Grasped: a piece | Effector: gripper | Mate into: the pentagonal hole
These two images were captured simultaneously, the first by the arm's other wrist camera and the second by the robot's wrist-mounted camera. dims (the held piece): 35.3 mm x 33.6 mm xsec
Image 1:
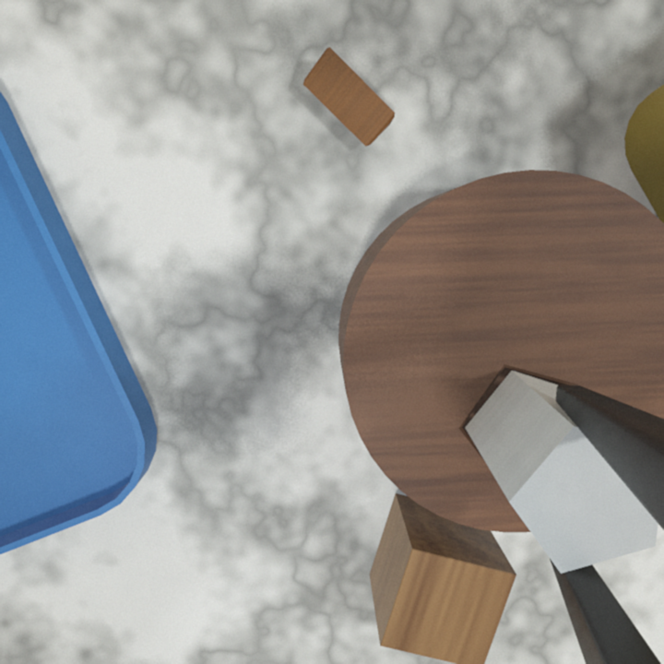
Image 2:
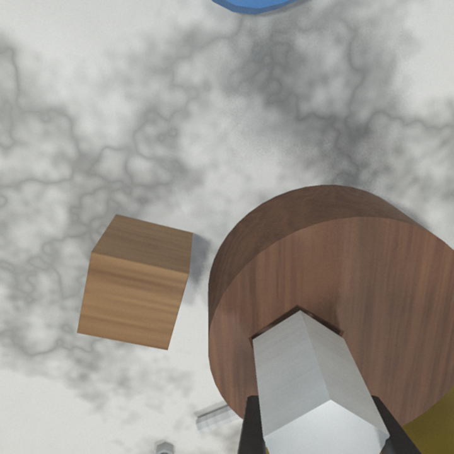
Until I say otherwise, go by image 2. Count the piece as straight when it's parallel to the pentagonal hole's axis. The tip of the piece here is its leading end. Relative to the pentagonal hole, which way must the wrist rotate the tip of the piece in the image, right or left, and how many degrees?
Left, 2 degrees

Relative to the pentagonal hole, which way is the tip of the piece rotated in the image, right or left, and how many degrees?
Right, 2 degrees

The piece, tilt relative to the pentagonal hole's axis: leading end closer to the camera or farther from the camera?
Farther

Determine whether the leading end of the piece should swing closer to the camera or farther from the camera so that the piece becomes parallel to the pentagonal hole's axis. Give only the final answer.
Closer
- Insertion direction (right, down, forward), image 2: [-0.06, -0.36, 0.93]
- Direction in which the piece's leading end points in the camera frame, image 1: [0.00, -0.20, 0.98]

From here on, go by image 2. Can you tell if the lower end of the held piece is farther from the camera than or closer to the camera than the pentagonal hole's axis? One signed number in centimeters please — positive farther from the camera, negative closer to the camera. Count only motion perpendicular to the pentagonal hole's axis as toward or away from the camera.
0.0
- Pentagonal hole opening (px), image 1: (524, 424)
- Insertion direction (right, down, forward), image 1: [-0.04, -0.16, 0.99]
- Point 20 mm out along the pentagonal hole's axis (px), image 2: (308, 384)
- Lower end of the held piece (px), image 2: (297, 351)
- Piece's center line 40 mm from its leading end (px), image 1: (584, 491)
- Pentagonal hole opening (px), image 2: (296, 347)
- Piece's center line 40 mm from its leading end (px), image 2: (321, 438)
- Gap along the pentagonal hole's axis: 0.3 cm

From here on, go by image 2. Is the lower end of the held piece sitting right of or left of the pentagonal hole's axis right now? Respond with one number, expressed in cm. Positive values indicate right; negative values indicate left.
0.0
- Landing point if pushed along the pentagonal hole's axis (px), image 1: (524, 424)
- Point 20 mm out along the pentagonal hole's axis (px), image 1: (550, 448)
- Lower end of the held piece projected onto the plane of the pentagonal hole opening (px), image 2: (296, 347)

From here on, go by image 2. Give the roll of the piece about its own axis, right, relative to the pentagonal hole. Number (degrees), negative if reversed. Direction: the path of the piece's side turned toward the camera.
2
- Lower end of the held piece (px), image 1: (527, 427)
